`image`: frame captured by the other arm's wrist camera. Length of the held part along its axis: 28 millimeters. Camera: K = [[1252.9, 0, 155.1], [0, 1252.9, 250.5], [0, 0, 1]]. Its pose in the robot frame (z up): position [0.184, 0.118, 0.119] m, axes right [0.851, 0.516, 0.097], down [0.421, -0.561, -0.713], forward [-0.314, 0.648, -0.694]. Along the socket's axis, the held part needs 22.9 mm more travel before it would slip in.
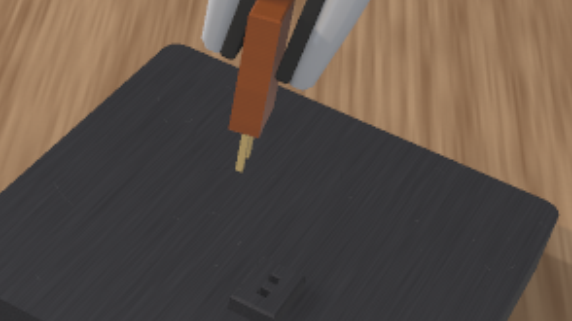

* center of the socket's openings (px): (269, 285)
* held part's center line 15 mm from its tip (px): (258, 80)
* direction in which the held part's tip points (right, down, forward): [-0.10, 0.71, 0.69]
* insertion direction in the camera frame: [-0.10, 0.71, 0.69]
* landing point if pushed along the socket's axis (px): (222, 270)
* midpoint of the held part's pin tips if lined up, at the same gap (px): (293, 177)

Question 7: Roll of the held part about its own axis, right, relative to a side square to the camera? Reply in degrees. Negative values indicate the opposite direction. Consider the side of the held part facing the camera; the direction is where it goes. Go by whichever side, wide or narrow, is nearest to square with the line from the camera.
-10

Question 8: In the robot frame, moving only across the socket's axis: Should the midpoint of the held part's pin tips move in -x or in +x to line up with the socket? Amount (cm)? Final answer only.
0.78 cm +x

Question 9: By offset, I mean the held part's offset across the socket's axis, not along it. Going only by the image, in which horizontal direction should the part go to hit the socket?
Rightward

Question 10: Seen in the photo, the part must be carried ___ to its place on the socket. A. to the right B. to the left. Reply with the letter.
A

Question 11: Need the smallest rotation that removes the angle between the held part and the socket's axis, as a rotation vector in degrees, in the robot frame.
[0, 0, 0]

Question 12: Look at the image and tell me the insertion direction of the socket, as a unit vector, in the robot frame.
[0.00, 0.00, -1.00]

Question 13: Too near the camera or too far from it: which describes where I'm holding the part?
Too far from it.

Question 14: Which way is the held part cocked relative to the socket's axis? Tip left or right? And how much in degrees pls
0 degrees

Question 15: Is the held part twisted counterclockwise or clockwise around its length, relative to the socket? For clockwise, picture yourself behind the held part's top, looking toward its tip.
counterclockwise

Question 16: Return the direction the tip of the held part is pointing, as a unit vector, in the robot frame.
[0.00, 0.00, -1.00]

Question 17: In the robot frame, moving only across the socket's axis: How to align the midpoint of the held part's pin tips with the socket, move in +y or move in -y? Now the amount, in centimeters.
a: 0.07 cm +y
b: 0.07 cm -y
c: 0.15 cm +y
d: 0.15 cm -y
c
